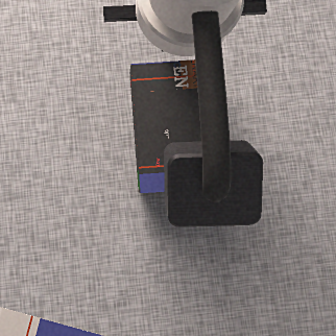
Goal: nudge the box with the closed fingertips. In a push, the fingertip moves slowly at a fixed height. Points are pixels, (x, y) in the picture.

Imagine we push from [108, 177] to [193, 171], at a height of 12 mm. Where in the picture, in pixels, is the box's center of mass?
[176, 126]

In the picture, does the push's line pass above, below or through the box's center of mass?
Below it

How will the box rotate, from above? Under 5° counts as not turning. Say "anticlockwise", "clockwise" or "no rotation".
anticlockwise
